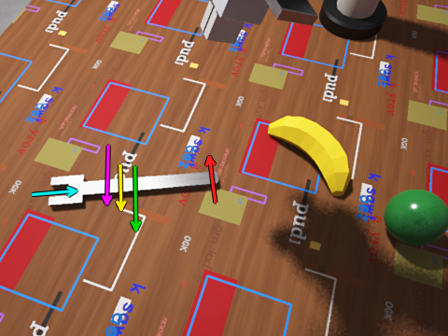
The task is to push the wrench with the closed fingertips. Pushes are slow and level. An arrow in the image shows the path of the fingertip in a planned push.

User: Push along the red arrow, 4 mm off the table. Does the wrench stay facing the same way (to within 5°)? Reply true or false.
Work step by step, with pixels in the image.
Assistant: The push goes from (215, 201) to (209, 157).
In the image, it goes mostly up.
The center of mass is at (127, 186).
The push's line passes right of the center of mass.
Pushing up, right of the center of mass, turns it counterclockwise.
Answer: false
